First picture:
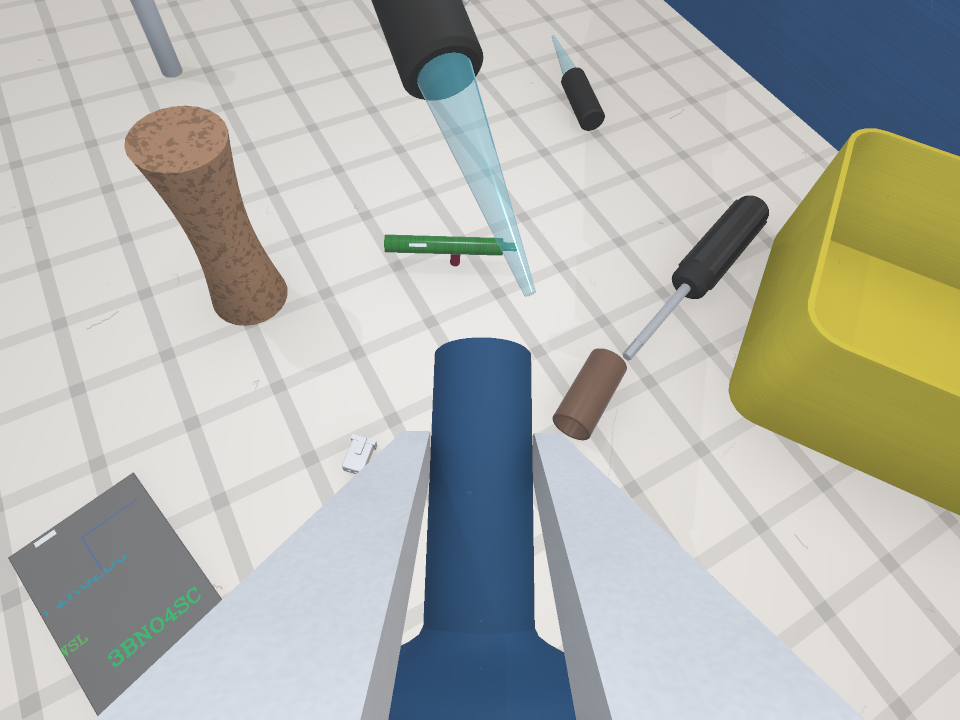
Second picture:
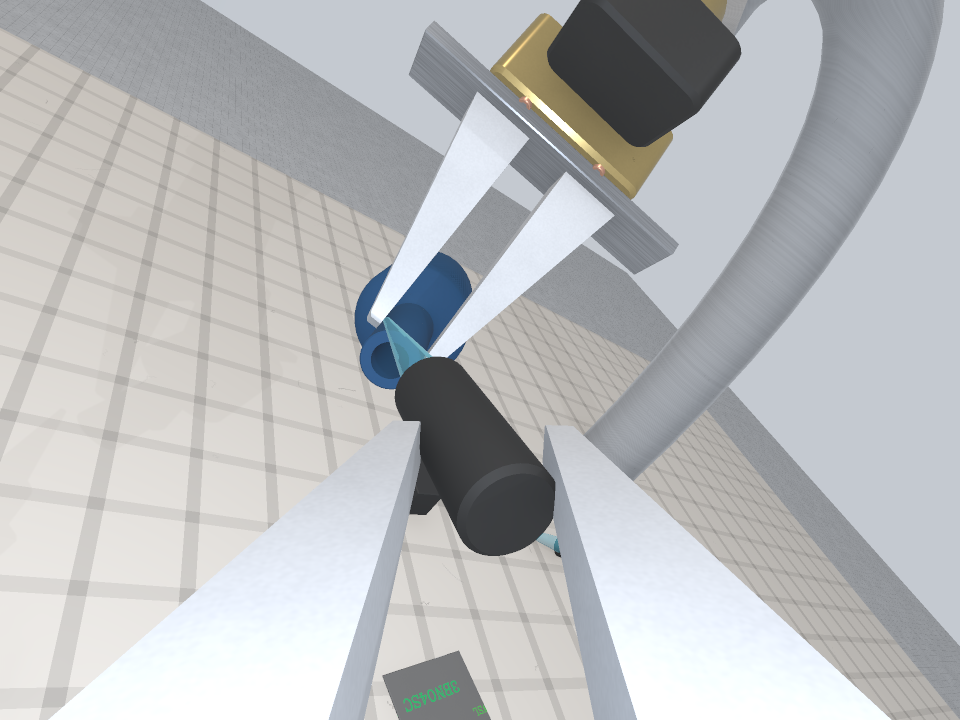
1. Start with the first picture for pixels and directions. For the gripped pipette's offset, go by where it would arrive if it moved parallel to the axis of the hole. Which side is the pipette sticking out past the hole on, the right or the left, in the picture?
right
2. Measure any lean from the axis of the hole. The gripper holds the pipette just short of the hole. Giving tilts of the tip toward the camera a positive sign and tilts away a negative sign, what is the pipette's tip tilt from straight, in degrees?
-8°
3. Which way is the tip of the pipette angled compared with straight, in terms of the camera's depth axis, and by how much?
Away from the camera, 8°
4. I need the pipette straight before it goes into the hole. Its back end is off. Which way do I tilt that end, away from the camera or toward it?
Away from the camera.
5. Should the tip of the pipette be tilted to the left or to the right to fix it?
The tip should be tilted to the left.
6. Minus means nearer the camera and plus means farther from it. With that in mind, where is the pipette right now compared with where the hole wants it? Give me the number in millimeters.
-10.0 mm
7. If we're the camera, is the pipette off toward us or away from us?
toward us
